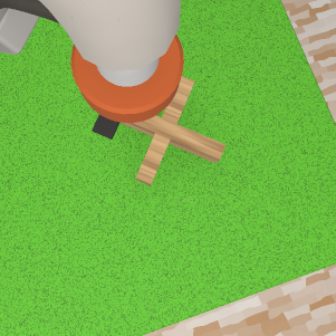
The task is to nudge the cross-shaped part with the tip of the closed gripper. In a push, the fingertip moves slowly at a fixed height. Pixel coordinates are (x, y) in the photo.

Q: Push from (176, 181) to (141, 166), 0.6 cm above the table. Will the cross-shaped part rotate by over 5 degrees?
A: Yes
